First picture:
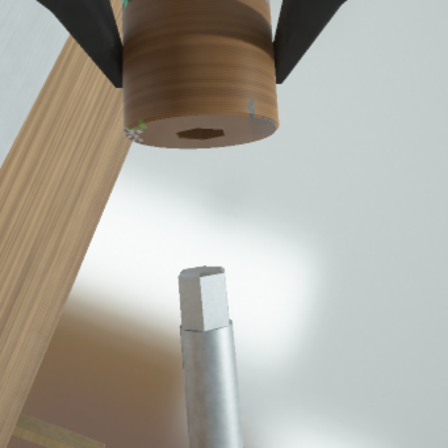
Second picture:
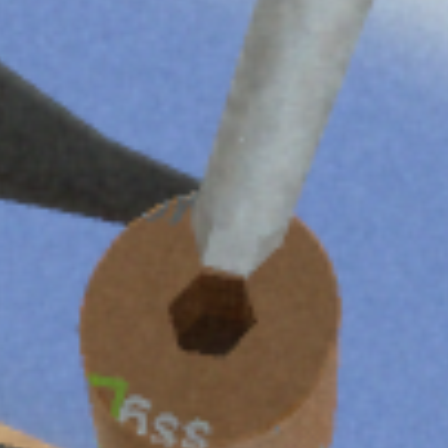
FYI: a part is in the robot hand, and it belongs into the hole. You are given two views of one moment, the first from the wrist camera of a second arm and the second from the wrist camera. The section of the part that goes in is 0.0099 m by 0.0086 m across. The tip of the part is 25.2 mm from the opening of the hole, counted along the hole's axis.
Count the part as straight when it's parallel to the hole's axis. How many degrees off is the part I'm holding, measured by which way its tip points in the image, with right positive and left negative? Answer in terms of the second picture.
-9°

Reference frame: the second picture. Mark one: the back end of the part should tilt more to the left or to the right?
left

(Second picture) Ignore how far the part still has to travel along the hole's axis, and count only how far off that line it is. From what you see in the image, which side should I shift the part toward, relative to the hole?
The left

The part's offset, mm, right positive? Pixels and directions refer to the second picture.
2.9 mm

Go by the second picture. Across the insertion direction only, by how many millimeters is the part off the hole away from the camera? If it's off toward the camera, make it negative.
-2.2 mm

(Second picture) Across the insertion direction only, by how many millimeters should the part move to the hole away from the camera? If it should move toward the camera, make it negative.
+2.2 mm
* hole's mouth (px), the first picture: (200, 134)
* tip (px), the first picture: (201, 269)
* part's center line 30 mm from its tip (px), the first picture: (215, 436)
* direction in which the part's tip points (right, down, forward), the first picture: [-0.09, -0.99, 0.10]
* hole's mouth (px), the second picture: (212, 314)
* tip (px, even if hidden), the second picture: (235, 234)
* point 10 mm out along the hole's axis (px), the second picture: (209, 278)
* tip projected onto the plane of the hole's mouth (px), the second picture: (238, 330)
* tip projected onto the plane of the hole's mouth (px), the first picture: (196, 138)

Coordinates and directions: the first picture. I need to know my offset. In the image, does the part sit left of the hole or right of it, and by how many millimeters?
Left of it, 0.8 mm
